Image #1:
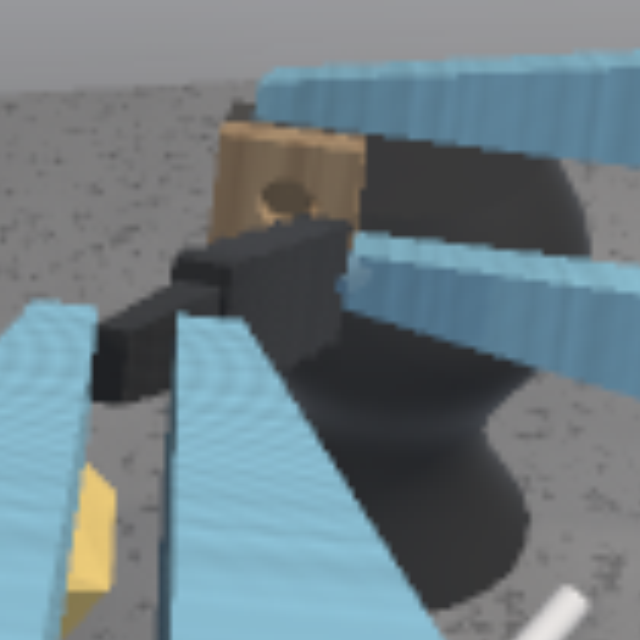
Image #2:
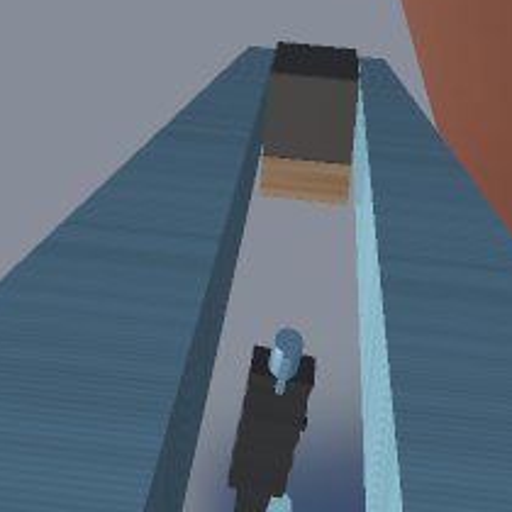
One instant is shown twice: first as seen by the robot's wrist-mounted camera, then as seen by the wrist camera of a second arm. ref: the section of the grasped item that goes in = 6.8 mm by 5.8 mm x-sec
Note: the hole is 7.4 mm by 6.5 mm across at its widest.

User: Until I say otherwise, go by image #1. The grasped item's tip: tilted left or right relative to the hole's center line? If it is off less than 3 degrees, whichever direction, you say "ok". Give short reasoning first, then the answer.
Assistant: Tip at (336, 270)
50 mm back along its center line: (175, 337)
If it were straight, that would be at (326, 423)
The difference has a component of 153.0 px left
At about 12.18 px/mm, that's 153.0 / 12.18 = 12.6 mm
Its rear end leans asin(12.6 / 50) = 15° that way, so its tip points right
So: right

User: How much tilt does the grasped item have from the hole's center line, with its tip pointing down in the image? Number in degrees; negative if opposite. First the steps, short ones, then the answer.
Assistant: Tip at (336, 270)
50 mm back along its center line: (175, 337)
If it were straight, that would be at (326, 423)
The difference has a component of 72.3 px up in the image
At about 11.76 px/mm, that's 72.3 / 11.76 = 6.1 mm
Its rear end leans asin(6.1 / 50) = 7° that way, so its tip points down in the image
So: 7

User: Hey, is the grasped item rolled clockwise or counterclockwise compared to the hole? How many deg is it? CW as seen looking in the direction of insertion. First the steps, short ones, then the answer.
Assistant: Across its tip, its midline runs from (333, 296) to (339, 243)
Matched to the hole, that would run from (333, 296) to (340, 243)
So it's rolled about 1° counterclockwise
So: counterclockwise, 1 degree
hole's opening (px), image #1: (285, 204)
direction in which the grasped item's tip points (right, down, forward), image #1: [0.38, 0.00, 0.93]
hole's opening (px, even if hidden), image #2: (305, 176)
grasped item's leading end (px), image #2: (288, 341)
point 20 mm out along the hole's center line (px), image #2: (296, 270)
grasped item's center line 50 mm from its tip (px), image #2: (253, 491)
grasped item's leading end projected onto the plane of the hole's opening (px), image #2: (302, 194)
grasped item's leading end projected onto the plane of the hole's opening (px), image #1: (340, 208)
